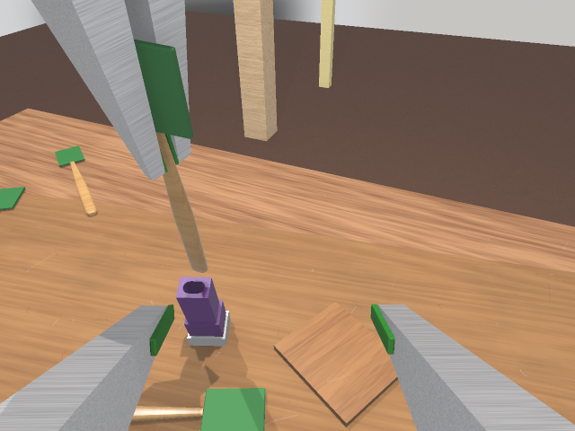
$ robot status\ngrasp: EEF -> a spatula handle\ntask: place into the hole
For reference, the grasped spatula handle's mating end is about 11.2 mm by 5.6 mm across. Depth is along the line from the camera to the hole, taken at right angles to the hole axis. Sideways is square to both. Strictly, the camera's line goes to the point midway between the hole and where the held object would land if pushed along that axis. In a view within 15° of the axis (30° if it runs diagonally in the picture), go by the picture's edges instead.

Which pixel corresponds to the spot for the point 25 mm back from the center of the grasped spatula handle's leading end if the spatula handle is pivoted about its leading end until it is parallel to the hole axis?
(192, 248)
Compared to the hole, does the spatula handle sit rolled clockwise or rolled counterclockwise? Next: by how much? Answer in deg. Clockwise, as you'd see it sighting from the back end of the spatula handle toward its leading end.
13° clockwise
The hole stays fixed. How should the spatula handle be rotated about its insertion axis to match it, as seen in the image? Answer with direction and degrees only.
counterclockwise 13 degrees
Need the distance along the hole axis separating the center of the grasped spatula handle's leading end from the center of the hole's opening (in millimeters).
11.7
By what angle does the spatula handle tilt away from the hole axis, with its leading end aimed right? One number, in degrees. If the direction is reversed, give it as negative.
-1
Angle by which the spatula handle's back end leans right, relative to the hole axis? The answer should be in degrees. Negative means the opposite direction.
1
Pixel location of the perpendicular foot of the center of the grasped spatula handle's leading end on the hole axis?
(190, 278)
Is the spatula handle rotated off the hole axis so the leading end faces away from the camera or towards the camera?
Away
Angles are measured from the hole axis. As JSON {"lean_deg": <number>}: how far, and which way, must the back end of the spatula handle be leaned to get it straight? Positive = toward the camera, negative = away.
{"lean_deg": -6}
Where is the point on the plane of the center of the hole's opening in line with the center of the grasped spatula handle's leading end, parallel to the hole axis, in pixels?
(203, 279)
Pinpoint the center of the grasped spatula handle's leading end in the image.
(200, 270)
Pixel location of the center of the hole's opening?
(194, 287)
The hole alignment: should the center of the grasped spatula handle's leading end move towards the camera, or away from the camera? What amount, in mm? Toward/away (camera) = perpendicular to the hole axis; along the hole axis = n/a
2.9 mm towards
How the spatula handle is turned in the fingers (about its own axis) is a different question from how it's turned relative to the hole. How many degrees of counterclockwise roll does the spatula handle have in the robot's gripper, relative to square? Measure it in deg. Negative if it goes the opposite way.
25
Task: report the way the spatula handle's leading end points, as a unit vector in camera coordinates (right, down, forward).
[-0.03, 0.57, 0.82]
